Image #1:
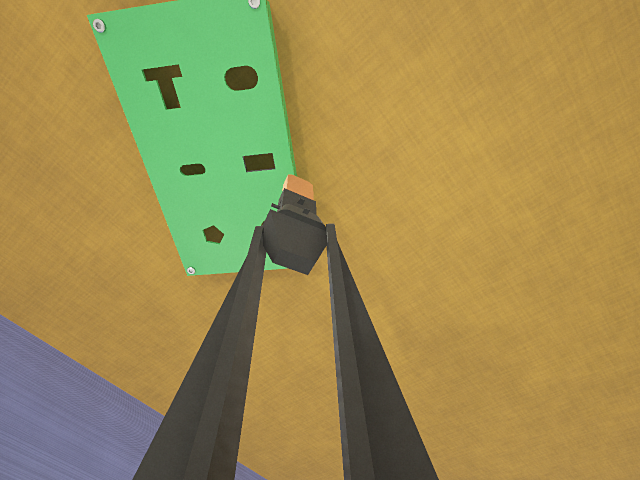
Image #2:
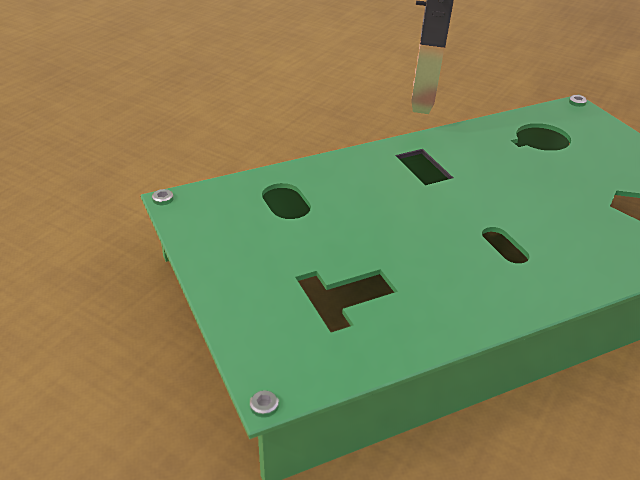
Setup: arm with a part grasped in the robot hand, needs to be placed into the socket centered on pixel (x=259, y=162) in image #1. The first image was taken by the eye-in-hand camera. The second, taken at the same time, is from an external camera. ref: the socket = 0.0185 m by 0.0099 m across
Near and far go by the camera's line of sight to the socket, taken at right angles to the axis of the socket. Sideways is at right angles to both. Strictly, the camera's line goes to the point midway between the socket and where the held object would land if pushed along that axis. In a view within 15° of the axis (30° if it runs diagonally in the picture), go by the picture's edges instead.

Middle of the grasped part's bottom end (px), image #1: (298, 181)
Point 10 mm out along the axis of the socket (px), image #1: (255, 167)
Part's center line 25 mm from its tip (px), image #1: (297, 201)
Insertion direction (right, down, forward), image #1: [0.05, -0.50, 0.87]
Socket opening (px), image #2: (423, 166)
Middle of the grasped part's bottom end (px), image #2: (421, 107)
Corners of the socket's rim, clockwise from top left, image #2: (396, 155), (422, 149), (452, 177), (425, 184)
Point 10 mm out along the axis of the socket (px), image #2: (427, 139)
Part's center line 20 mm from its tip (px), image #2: (431, 49)
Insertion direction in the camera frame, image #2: [-0.02, 0.78, 0.62]
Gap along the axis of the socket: 7.0 mm
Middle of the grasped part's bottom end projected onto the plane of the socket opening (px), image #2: (419, 125)
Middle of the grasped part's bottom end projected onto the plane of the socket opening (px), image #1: (299, 177)
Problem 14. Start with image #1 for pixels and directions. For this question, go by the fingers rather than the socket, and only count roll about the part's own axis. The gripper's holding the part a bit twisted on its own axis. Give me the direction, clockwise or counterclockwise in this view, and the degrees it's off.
Clockwise, 27°
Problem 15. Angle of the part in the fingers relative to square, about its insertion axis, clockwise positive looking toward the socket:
+27°
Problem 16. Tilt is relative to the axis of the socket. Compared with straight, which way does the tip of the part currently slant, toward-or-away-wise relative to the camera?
Toward the camera
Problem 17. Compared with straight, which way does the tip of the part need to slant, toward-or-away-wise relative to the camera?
Away from the camera
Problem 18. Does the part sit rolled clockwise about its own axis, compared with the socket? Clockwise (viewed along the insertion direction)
Yes
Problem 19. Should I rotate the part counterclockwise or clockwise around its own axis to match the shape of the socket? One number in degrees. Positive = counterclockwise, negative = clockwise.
+33
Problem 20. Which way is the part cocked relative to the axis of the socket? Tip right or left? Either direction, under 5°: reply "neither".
Left
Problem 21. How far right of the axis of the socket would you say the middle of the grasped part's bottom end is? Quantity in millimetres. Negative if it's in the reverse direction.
+26.3
